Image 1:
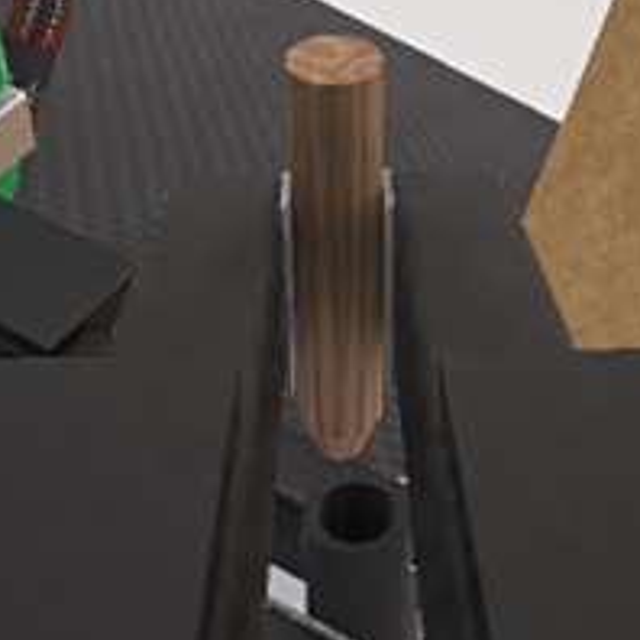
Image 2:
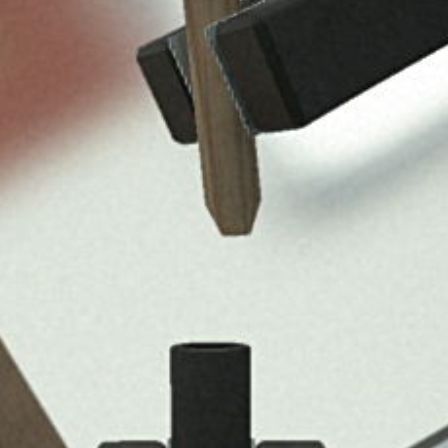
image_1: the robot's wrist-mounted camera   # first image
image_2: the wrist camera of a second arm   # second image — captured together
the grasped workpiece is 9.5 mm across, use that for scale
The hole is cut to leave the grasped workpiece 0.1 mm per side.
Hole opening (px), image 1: (356, 512)
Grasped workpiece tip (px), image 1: (340, 444)
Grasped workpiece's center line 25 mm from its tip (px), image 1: (338, 273)
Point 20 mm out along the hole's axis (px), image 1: (355, 407)
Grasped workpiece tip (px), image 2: (236, 235)
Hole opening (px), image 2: (210, 345)
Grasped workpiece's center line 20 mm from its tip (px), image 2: (224, 117)
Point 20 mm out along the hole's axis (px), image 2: (209, 226)
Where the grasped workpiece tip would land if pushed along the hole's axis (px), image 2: (237, 344)
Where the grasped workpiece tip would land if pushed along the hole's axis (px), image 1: (342, 540)

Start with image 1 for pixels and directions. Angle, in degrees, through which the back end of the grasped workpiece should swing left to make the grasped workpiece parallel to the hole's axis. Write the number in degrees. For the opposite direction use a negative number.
0

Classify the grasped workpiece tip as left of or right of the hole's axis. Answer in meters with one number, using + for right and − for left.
-0.002

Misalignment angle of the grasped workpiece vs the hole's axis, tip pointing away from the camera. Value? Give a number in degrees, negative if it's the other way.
-6

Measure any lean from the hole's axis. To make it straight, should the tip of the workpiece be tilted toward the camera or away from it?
The tip should be tilted 6° away from the camera.

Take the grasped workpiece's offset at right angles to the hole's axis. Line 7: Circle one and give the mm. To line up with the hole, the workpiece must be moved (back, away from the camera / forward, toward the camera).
Back, away from the camera, 4 mm

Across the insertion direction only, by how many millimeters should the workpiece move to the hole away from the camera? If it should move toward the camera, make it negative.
+4 mm

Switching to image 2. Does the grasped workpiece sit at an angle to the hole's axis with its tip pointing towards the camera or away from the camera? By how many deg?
4° away
